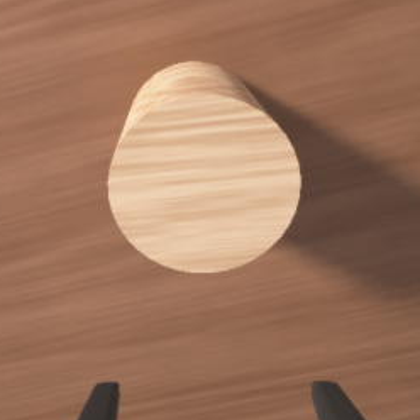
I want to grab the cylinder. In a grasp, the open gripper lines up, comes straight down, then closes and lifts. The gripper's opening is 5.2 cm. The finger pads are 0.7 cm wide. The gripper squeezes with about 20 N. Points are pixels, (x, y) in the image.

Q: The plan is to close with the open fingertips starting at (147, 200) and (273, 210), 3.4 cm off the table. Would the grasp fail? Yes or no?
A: Yes
